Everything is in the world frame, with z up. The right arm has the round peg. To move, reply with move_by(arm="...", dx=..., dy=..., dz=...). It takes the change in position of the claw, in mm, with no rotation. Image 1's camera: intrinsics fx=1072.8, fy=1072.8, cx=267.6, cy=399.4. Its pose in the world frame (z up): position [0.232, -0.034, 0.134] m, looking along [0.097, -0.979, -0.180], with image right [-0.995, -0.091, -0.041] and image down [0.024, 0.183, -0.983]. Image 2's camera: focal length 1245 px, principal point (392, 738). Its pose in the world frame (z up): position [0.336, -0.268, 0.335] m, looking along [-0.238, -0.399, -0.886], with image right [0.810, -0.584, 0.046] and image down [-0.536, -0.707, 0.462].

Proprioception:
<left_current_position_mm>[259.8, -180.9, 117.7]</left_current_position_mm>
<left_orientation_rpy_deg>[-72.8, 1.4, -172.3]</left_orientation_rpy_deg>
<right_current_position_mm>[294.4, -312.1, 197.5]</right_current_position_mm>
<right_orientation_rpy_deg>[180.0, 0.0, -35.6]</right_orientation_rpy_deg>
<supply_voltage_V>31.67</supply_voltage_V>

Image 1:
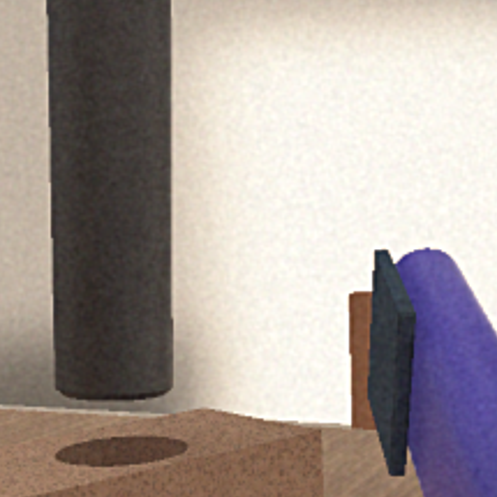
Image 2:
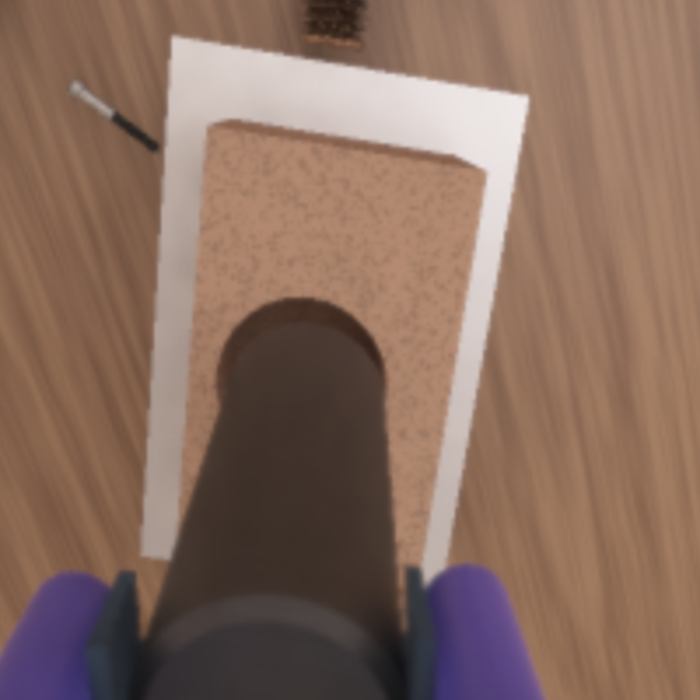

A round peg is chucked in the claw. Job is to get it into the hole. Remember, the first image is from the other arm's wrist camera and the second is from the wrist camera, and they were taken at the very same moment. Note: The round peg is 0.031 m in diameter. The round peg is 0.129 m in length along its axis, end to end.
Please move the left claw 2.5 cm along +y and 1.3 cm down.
move_by(arm="left", dx=0.0, dy=25.0, dz=-13.0)
